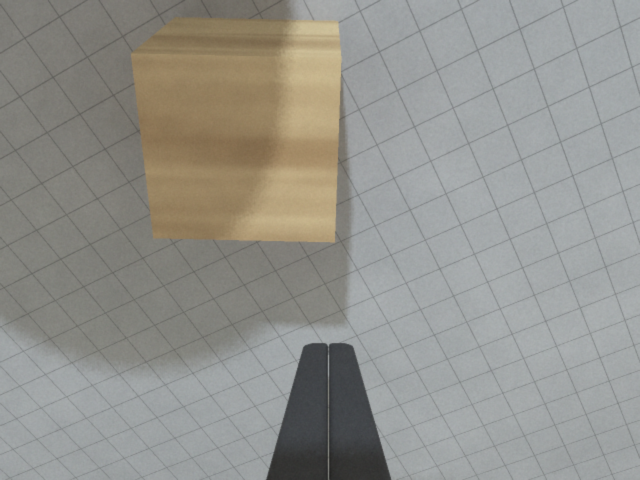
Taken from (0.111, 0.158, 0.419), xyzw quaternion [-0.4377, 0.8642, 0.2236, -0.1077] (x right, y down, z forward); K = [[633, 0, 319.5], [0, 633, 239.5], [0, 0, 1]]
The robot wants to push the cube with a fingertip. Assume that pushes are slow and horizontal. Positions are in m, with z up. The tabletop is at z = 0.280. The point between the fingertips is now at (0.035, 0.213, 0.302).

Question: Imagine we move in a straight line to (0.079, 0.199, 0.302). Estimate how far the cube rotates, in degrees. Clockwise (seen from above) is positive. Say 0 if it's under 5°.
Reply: 0

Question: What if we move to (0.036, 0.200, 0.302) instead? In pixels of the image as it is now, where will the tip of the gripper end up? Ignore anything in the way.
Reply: (374, 321)
